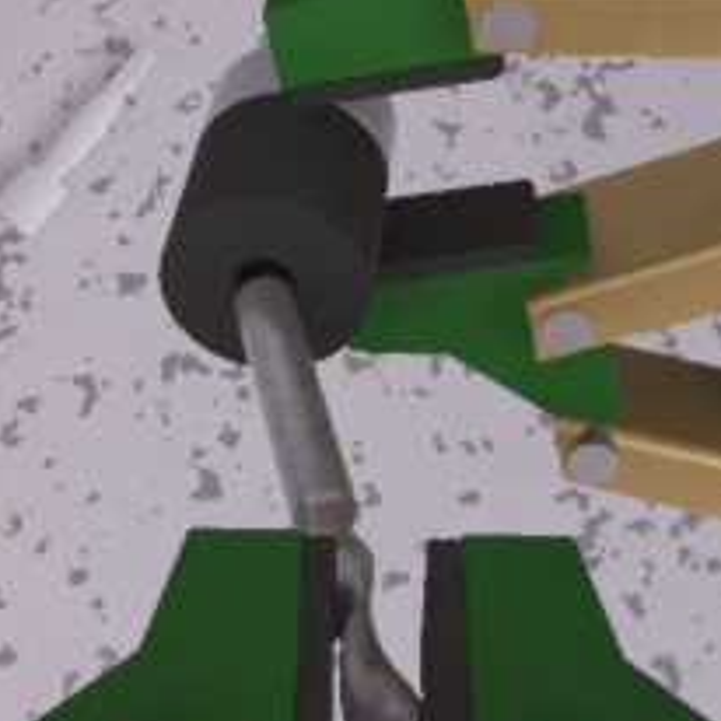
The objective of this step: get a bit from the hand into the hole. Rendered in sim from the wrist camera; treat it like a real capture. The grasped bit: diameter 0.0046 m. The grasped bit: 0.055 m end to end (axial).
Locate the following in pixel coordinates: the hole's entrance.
(264, 285)
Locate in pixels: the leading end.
(262, 298)
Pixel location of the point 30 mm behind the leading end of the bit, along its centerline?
(344, 580)
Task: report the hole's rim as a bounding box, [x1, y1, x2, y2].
[234, 260, 294, 309]
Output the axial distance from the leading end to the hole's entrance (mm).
1.6 mm
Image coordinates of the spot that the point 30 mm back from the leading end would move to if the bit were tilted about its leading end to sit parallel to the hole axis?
(188, 610)
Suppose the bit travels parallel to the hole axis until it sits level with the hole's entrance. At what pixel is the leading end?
(265, 285)
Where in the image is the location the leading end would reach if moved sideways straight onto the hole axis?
(261, 299)
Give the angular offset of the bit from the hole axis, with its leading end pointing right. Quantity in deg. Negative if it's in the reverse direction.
-18
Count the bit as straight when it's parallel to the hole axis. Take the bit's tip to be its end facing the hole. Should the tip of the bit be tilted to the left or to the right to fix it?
The tip should be tilted to the right.
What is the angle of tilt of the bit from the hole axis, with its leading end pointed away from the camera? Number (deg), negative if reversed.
8
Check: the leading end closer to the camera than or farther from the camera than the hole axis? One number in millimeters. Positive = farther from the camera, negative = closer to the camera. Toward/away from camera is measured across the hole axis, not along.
-0.1
